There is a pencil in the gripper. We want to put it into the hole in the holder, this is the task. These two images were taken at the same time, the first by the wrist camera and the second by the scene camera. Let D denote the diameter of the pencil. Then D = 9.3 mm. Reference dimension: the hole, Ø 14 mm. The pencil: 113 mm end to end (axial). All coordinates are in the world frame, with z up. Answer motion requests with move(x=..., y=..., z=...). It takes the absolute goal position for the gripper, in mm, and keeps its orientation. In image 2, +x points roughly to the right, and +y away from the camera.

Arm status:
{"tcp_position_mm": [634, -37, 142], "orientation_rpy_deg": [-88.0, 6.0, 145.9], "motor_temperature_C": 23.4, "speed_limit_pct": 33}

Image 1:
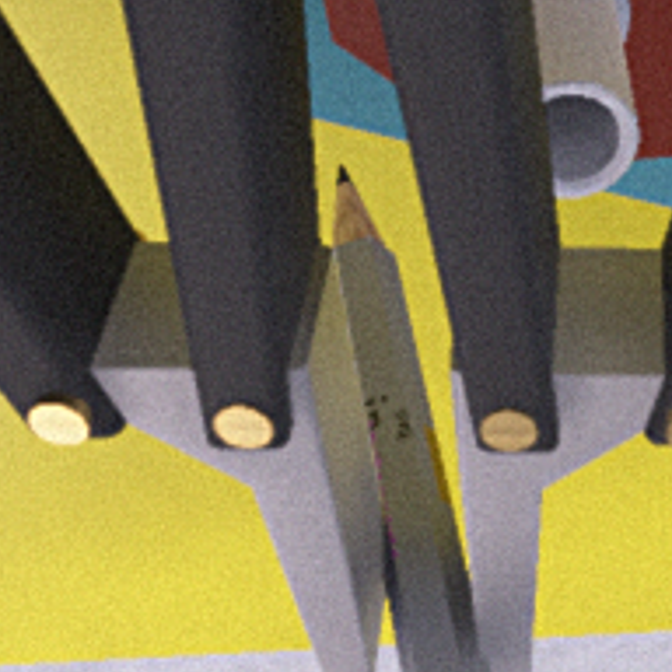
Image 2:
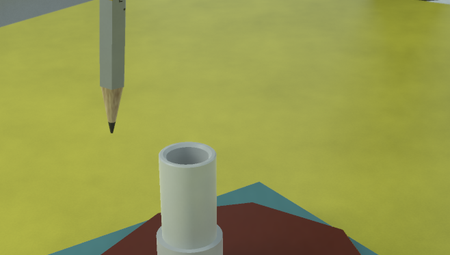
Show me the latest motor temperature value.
23.4 C

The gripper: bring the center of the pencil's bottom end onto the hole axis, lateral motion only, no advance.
move(x=661, y=-53, z=142)

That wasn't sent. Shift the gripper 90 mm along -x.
move(x=544, y=-37, z=142)
